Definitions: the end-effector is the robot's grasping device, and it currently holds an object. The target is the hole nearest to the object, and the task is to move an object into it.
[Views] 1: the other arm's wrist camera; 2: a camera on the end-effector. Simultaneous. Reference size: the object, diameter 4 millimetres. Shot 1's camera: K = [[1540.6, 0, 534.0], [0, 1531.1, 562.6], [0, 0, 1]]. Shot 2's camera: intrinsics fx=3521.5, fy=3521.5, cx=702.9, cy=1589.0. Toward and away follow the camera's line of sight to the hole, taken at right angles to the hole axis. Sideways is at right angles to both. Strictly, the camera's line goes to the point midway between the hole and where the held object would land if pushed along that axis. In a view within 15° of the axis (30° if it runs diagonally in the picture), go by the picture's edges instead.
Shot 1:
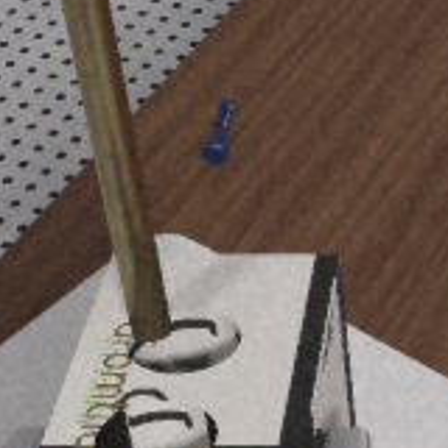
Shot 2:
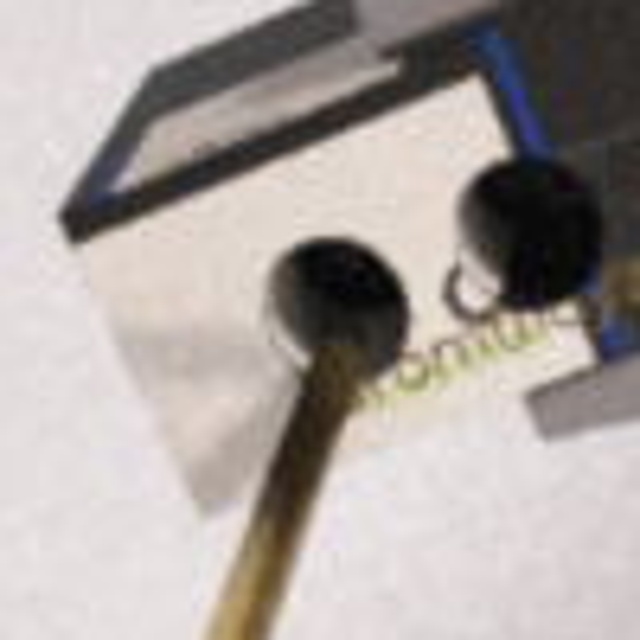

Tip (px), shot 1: [152, 331]
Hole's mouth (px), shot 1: [184, 340]
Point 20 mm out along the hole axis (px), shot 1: [150, 159]
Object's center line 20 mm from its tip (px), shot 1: [115, 150]
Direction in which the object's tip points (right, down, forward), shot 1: [0.00, 0.73, 0.68]
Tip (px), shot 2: [337, 364]
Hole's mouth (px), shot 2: [335, 313]
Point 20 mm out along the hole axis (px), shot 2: [304, 396]
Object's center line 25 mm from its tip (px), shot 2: [297, 473]
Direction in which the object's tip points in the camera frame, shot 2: [0.03, -0.59, 0.81]
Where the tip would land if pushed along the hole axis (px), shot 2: [337, 364]
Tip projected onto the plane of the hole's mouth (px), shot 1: [152, 332]

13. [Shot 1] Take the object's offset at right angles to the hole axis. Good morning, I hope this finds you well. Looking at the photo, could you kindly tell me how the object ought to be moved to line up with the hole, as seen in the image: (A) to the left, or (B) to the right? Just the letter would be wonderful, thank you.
B
